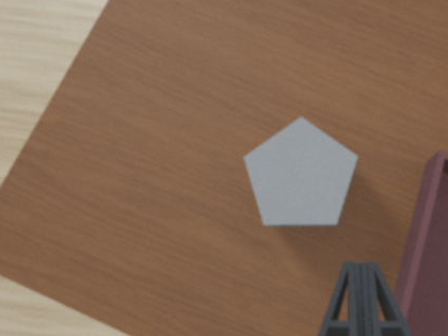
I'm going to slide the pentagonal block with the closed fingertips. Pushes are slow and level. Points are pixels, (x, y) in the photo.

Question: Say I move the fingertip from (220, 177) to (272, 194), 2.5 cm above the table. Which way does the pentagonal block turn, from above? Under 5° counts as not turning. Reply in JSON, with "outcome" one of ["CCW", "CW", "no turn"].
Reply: {"outcome": "CCW"}
